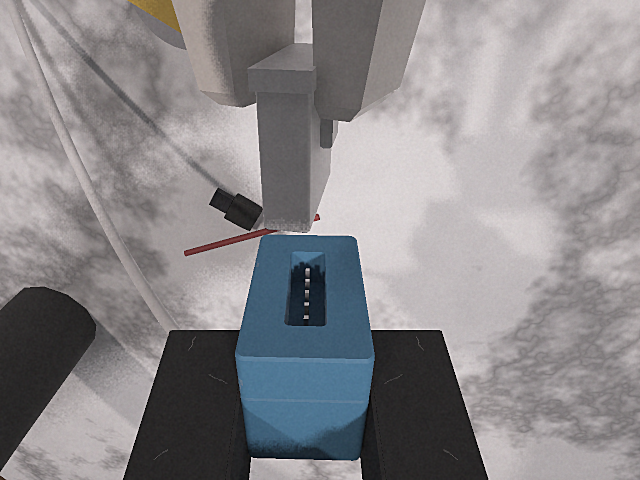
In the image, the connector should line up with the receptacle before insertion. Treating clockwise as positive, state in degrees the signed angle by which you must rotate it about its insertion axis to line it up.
-9°
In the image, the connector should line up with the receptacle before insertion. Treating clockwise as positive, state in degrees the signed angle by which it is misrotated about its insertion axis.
+9°
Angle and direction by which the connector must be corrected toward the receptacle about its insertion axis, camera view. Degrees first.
9° counterclockwise
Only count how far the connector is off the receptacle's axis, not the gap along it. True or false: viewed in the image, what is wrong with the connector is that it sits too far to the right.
False
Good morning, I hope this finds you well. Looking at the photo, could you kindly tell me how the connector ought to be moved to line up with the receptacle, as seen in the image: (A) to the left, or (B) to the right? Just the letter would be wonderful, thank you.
B
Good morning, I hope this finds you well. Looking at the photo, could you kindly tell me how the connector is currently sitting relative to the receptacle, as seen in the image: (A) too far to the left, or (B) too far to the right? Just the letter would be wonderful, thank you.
A
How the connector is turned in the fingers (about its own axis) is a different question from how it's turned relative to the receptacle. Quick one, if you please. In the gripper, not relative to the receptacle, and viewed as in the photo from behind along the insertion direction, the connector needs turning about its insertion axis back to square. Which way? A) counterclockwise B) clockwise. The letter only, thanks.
B
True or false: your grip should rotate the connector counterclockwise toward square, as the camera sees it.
False
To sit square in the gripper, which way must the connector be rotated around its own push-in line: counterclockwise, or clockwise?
It must be rotated clockwise, by 17 degrees.
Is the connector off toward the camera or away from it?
toward
